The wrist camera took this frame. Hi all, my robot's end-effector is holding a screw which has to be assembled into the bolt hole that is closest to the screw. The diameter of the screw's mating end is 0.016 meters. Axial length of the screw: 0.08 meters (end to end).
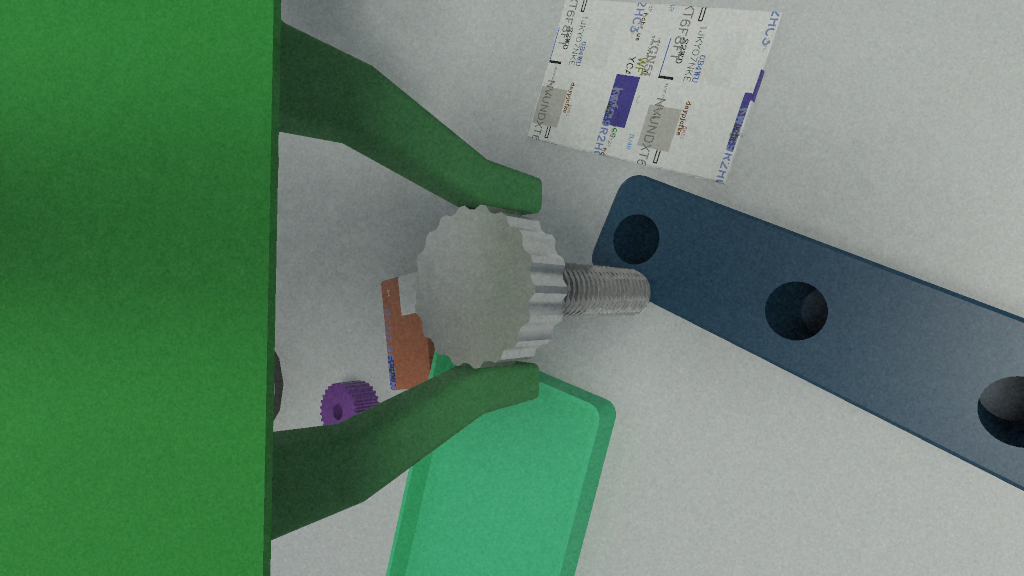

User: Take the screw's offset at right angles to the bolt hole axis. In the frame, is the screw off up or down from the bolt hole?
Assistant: down

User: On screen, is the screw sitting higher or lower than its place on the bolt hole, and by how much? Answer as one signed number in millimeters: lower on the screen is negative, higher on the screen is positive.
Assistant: -18.0 mm
